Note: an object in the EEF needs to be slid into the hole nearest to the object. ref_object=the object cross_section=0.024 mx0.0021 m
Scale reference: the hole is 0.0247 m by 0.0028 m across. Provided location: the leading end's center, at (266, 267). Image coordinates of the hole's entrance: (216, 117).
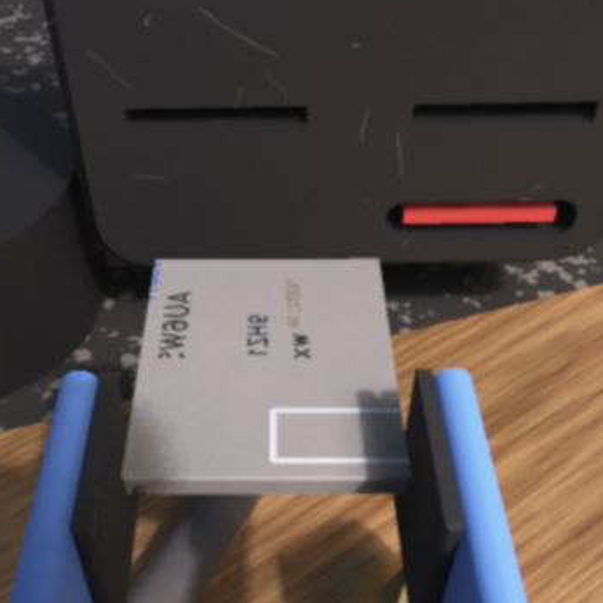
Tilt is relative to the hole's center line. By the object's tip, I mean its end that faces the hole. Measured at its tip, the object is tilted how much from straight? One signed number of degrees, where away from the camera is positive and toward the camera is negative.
+3°

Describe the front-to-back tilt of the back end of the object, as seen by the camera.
Leaning toward the camera

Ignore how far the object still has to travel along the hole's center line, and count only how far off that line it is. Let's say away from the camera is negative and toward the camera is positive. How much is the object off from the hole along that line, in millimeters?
+2.1 mm

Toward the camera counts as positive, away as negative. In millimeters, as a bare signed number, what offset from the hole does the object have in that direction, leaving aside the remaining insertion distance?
2.1

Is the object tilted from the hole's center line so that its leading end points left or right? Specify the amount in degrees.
right, 1 degree
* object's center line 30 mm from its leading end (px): (265, 469)
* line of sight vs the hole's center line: 28 degrees
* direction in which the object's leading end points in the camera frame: [0.01, -0.76, 0.65]
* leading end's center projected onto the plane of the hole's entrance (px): (265, 104)
